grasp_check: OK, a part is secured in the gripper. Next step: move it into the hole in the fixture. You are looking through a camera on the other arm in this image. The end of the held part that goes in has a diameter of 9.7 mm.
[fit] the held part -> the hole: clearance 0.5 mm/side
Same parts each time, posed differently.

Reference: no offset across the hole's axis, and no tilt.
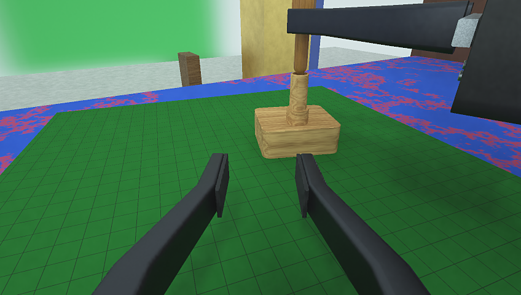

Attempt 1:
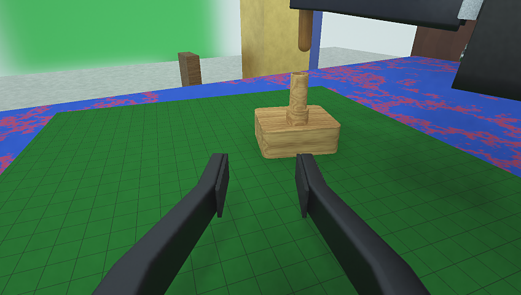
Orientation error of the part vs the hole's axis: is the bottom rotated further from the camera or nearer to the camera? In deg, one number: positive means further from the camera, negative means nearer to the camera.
2
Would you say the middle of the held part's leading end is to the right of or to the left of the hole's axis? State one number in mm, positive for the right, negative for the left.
2
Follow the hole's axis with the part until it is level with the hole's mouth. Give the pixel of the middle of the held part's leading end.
(303, 72)

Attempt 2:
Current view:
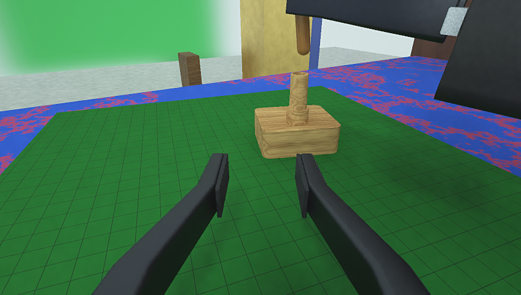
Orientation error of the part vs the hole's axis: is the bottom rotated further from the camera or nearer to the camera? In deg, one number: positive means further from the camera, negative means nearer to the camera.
-1
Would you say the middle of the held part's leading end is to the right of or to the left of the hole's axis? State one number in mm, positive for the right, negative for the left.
2
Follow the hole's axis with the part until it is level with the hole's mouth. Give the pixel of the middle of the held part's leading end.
(302, 72)
